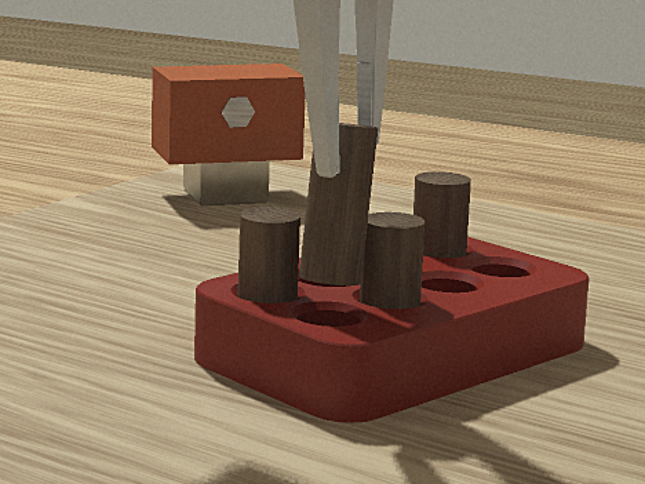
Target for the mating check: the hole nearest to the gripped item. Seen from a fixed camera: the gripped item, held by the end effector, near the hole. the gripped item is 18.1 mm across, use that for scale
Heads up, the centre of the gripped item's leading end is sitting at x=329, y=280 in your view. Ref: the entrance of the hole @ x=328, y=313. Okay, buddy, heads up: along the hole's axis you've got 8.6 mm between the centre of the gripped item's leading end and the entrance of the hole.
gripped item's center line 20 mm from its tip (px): x=337, y=212
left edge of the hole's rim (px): x=296, y=311
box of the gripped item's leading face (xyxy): [299, 274, 360, 285]
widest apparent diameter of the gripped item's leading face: 62 px
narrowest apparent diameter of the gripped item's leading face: 8 px
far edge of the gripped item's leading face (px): x=329, y=275
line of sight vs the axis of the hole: 71.4 degrees
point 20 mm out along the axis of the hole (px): x=331, y=247
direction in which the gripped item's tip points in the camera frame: [-0.10, 0.99, 0.07]
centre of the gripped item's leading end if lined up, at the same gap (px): x=330, y=285
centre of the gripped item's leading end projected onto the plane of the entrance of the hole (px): x=328, y=308

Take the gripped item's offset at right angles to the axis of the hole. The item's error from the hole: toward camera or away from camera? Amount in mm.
Away from camera, 5.0 mm.

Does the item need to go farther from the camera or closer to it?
Closer to the camera, by 5.0 mm.

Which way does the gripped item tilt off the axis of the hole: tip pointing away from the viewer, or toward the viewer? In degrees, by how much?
9.6 degrees toward

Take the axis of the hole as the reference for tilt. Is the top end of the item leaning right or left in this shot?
Right.

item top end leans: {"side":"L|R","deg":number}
{"side":"R","deg":3.9}
